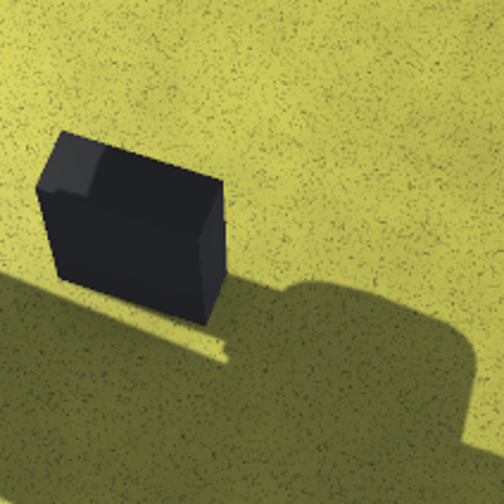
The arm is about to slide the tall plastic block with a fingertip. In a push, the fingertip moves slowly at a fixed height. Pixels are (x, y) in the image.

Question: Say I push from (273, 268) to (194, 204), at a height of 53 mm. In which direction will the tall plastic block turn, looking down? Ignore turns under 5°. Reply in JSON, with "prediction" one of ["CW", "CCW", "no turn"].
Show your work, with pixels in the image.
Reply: In the image, it goes mostly left.
The center of mass is at (136, 232). Projected to the push's height, it's at (134, 219).
The push's line passes above the center of mass.
Pushing left, above the center of mass, turns it counterclockwise.
Answer: {"prediction": "CCW"}
